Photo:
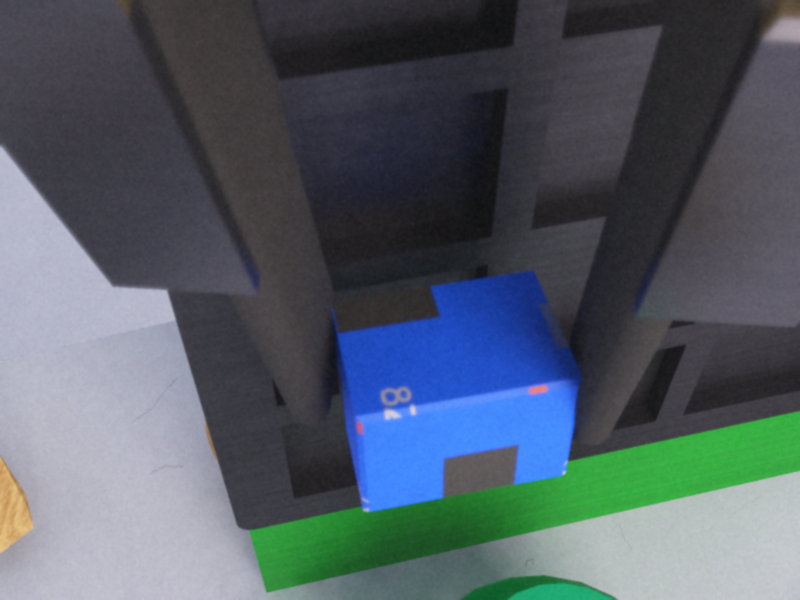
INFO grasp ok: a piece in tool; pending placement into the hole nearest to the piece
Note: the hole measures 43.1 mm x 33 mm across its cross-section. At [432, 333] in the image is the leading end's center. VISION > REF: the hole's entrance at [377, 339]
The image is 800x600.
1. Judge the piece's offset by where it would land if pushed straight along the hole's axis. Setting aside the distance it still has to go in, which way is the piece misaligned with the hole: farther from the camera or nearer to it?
Nearer

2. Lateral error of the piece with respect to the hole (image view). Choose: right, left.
Right

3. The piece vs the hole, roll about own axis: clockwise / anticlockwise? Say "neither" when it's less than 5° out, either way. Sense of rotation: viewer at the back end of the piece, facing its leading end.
neither

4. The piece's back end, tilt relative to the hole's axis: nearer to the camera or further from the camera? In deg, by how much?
Nearer, 6.2°

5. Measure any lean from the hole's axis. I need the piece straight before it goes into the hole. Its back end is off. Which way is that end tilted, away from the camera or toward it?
Toward the camera.

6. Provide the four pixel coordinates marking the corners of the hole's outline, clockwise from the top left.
[258, 306], [488, 264], [476, 367], [277, 406]

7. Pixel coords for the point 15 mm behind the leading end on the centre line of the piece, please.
[451, 395]

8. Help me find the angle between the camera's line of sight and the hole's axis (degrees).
53.6°

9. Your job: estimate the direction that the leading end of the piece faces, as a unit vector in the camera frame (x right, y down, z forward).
[-0.20, -0.68, 0.70]

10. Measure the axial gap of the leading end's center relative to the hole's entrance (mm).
9.3 mm

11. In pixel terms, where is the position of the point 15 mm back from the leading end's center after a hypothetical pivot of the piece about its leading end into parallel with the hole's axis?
[454, 400]

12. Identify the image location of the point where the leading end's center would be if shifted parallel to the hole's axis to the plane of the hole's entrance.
[419, 295]
